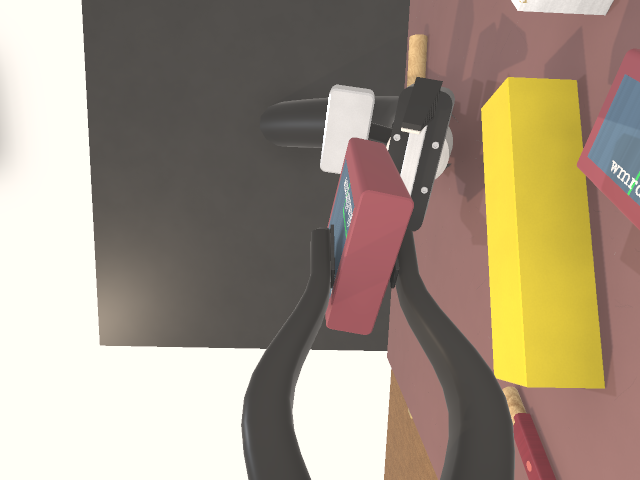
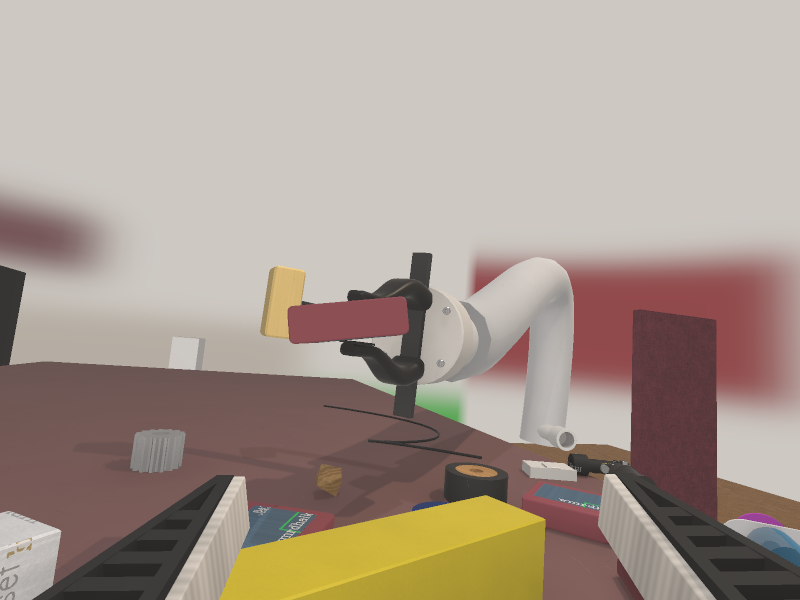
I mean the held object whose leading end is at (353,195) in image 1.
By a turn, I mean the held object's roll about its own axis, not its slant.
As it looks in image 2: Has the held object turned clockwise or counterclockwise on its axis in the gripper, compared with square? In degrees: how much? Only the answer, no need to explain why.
Counterclockwise, 12 deg
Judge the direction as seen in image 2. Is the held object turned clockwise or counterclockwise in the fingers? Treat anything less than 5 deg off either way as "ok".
Counterclockwise
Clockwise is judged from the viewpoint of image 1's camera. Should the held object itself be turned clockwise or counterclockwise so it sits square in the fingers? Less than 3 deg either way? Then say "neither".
Counterclockwise
